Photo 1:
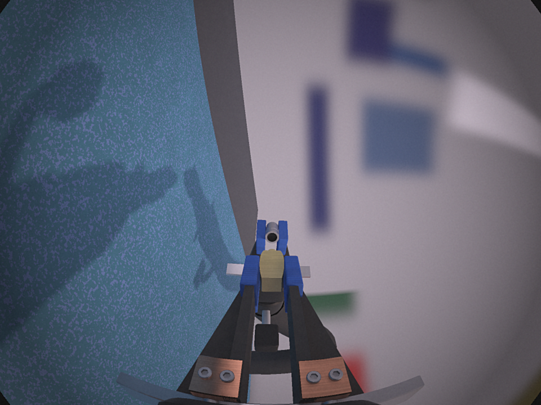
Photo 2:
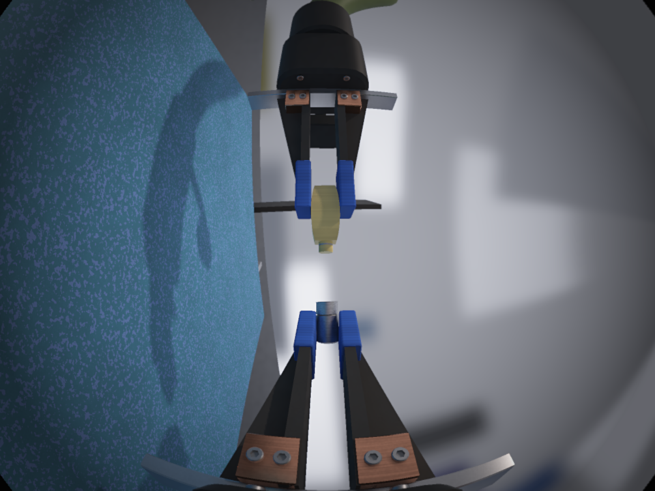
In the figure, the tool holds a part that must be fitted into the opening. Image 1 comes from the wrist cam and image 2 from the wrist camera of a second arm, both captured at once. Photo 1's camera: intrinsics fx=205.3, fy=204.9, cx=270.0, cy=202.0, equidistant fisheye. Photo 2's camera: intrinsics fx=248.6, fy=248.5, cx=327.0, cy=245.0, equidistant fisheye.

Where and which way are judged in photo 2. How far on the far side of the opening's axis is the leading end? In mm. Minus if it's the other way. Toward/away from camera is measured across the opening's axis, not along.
0.0
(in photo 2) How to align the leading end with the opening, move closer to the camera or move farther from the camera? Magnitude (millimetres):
0.0 mm
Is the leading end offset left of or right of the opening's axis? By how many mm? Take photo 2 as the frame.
0.0 mm
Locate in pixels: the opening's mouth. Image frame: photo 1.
(272, 237)
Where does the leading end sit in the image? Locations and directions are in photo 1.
(271, 253)
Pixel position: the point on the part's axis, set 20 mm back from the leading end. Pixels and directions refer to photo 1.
(271, 266)
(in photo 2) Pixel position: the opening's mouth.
(326, 301)
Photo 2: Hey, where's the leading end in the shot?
(325, 252)
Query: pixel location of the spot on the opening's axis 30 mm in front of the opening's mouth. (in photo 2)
(325, 250)
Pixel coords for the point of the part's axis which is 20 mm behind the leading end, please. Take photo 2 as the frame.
(325, 220)
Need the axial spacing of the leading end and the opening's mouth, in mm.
28.8
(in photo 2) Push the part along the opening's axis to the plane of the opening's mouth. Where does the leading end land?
(326, 301)
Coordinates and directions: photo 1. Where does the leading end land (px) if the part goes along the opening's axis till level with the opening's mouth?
(272, 237)
